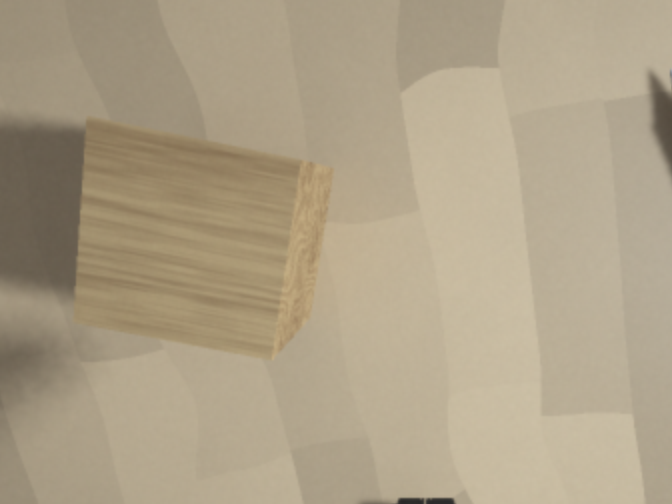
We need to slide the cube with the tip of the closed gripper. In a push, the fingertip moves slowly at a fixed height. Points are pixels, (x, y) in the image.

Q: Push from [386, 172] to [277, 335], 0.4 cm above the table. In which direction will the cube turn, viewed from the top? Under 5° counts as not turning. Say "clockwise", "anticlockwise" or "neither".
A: clockwise
